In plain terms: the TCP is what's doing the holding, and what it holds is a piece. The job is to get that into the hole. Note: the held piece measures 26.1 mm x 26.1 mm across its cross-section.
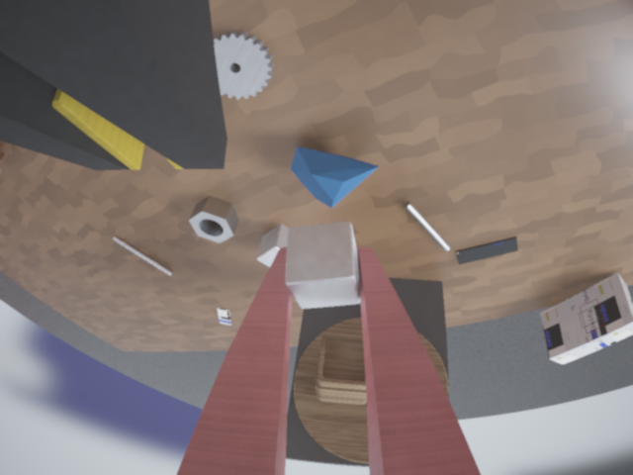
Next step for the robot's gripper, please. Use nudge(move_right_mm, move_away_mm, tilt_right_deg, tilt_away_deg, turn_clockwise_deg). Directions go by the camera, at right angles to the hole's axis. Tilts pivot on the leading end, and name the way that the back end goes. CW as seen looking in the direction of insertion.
nudge(12.1, -6.3, 10, 6, 6)
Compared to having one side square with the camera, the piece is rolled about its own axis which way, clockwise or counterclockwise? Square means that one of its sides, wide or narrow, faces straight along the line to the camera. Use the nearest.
clockwise
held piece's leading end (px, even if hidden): (329, 279)
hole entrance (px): (347, 358)
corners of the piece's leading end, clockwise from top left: (302, 258), (356, 252), (359, 302), (301, 307)
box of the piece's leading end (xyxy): [301, 252, 359, 307]
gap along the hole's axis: 83.4 mm
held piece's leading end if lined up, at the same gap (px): (356, 293)
